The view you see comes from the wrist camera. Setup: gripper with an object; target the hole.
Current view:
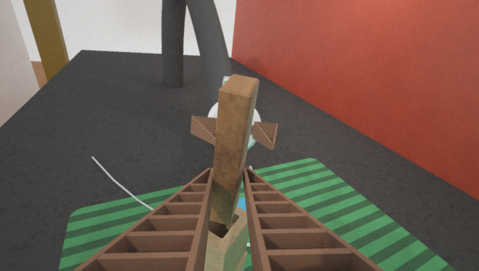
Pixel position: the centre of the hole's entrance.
(222, 221)
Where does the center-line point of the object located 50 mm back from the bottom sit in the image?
(232, 146)
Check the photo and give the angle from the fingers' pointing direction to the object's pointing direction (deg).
70.7 deg
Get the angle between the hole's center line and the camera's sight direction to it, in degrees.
39.8 deg
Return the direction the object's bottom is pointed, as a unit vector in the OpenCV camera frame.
[-0.12, 0.82, 0.56]
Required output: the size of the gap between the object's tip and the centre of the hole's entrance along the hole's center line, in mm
8 mm
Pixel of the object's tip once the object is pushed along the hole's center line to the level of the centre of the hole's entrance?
(223, 219)
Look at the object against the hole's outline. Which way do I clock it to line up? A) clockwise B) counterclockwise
A
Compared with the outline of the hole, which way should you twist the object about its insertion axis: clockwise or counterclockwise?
Twist it clockwise.
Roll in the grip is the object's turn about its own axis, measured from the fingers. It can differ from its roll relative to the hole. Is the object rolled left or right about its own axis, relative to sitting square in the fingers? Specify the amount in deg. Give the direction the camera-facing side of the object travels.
left, 16.2 deg
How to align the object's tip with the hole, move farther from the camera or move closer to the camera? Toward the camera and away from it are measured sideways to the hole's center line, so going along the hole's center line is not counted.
closer
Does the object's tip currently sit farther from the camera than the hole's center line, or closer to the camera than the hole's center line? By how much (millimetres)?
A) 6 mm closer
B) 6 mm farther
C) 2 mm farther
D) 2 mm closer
C
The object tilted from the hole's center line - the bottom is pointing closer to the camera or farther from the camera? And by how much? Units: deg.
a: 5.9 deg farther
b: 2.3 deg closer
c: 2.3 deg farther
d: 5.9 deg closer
a
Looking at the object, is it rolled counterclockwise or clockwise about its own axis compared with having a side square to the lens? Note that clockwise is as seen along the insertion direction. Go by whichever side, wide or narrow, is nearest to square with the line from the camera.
clockwise
